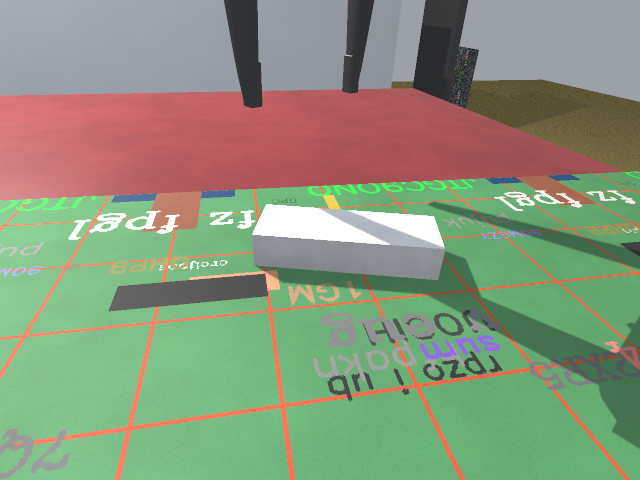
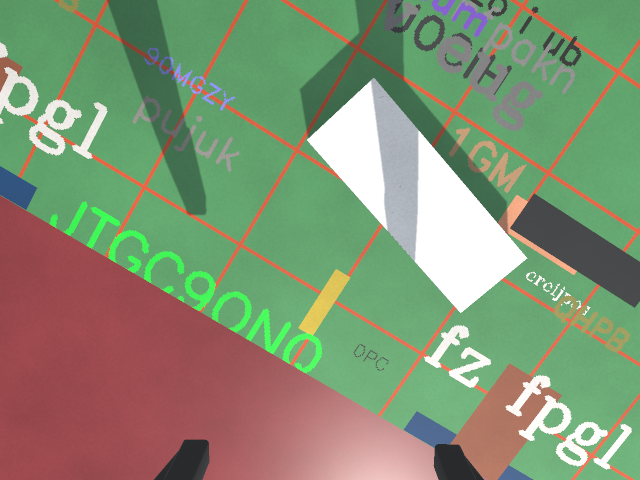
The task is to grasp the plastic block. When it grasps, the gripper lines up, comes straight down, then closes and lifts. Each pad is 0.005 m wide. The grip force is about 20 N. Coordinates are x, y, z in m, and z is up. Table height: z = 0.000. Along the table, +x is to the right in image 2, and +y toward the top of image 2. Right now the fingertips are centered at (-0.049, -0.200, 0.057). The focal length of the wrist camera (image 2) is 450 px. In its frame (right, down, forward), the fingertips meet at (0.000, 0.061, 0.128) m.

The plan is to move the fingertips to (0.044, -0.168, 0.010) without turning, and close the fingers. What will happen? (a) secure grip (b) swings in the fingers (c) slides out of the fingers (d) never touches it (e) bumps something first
e

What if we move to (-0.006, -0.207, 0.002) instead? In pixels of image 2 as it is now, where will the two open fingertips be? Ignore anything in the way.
(349, 383) and (507, 386)

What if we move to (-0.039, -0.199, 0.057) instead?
(243, 447) and (468, 451)

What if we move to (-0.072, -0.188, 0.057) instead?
(126, 410) and (353, 415)

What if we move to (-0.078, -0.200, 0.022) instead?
(154, 390) and (330, 393)

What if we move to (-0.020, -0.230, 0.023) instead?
(314, 467) and (487, 471)
